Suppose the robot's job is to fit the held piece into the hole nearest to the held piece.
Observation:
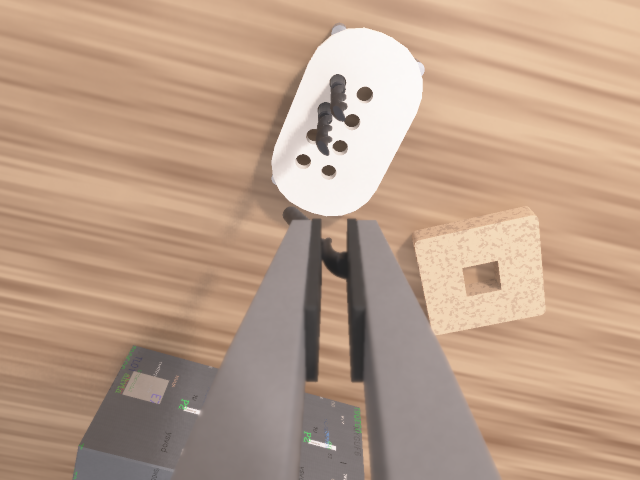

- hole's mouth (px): [303, 161]
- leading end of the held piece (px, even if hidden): [290, 214]
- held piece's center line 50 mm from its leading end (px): [338, 262]
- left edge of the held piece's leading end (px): [284, 213]
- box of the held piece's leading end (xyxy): [284, 207, 297, 221]
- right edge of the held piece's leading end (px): [297, 215]
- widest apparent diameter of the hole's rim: 16 px
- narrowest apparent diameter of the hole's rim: 15 px
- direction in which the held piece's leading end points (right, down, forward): [-0.22, -0.21, 0.95]
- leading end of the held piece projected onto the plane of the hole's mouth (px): [299, 164]
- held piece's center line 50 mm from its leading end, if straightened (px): [270, 329]

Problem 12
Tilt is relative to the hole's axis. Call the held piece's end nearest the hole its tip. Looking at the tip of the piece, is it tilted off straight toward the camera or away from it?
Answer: Away

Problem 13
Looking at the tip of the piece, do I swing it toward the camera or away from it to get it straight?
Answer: Toward

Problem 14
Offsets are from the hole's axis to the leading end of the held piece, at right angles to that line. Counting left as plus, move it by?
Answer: -1.0 mm

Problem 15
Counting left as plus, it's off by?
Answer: 1.0 mm

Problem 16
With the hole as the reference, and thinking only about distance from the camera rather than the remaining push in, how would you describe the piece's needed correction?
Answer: Closer to the camera

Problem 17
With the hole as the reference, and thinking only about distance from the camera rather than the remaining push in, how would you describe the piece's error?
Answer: Further from the camera than the target

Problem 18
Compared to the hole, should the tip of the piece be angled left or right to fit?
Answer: Right.

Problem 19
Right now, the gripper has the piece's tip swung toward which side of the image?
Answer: Left
